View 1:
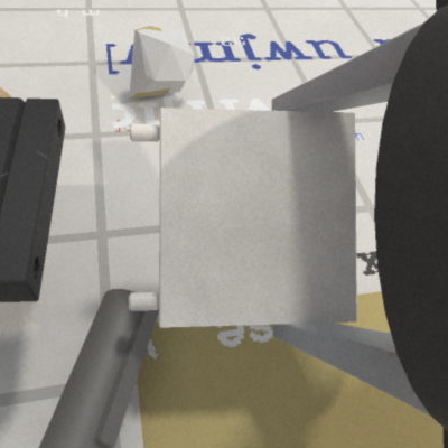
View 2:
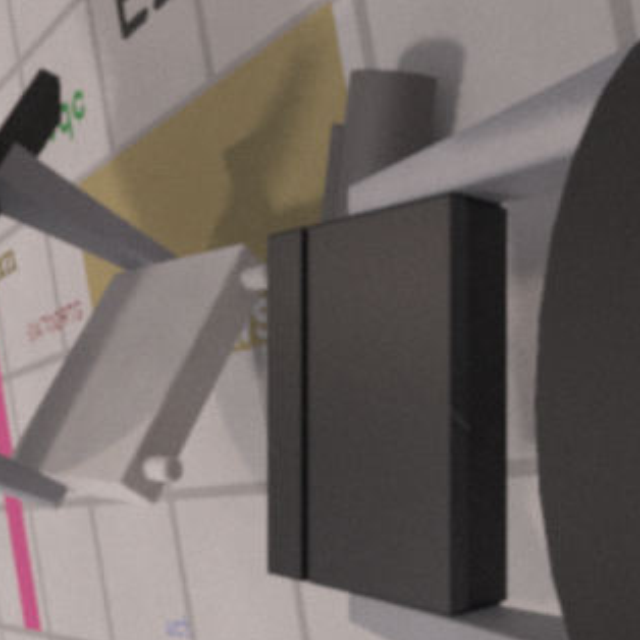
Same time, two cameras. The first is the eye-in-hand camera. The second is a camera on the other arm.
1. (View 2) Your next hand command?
Twist the grasped piece 32° clockwise, as seen from its rear end. Move the grasped piece 7 mm down in the image and 2 mm towards the camera. Then slide it straight in.
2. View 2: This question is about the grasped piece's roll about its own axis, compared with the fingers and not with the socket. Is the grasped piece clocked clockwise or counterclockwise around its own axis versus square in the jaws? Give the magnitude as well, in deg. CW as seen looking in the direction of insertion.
0°
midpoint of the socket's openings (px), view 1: (49, 191)
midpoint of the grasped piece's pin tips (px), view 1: (129, 216)
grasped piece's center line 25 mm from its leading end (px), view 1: (220, 216)
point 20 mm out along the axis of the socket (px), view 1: (124, 191)
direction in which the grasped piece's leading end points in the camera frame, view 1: [-0.99, 0.00, -0.11]
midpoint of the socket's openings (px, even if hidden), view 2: (292, 404)
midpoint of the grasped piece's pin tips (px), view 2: (225, 368)
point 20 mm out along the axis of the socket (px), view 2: (223, 404)
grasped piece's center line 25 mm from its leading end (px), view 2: (156, 372)
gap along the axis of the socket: 22 mm
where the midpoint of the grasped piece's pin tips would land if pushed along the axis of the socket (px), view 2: (299, 364)
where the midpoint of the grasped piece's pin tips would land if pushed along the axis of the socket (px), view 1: (47, 216)
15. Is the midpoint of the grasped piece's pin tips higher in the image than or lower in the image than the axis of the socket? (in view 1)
lower
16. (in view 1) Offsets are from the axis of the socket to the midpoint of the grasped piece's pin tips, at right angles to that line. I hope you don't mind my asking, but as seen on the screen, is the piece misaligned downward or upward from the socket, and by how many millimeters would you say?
Downward, 7 mm
